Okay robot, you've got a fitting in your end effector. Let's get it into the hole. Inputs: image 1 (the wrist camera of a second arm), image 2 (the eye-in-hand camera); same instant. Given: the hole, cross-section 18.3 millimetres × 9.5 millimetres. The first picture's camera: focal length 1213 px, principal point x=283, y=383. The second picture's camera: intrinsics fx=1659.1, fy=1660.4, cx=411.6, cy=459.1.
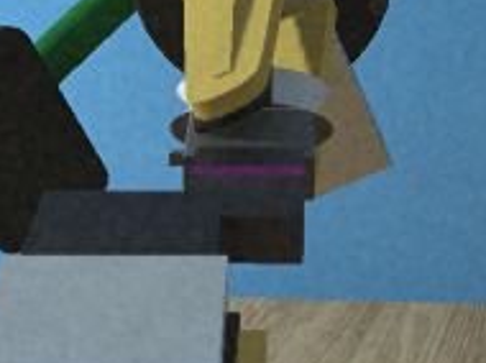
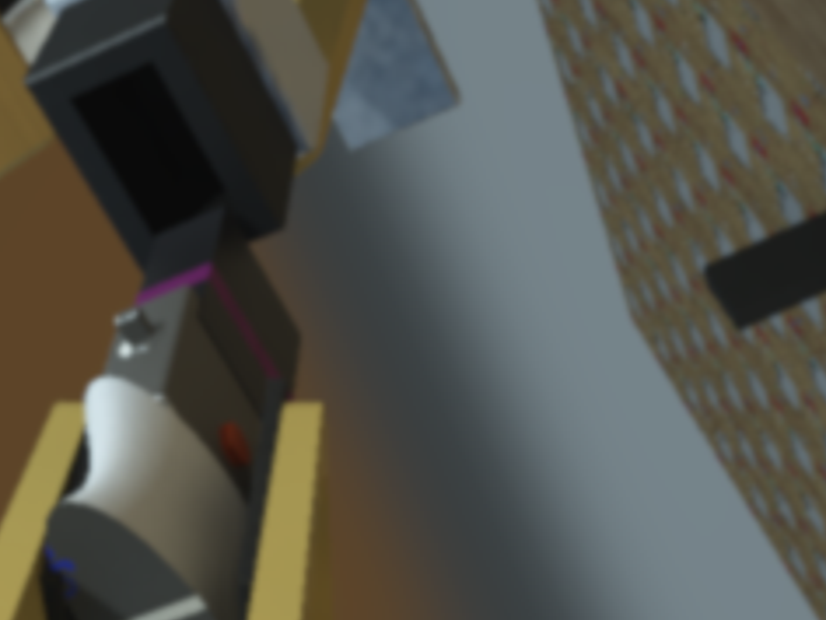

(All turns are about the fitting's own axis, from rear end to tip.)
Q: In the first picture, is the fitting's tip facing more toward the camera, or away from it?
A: Toward
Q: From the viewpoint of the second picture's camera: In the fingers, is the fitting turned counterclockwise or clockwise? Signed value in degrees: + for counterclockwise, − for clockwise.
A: +25
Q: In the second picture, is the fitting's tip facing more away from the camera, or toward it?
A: Away
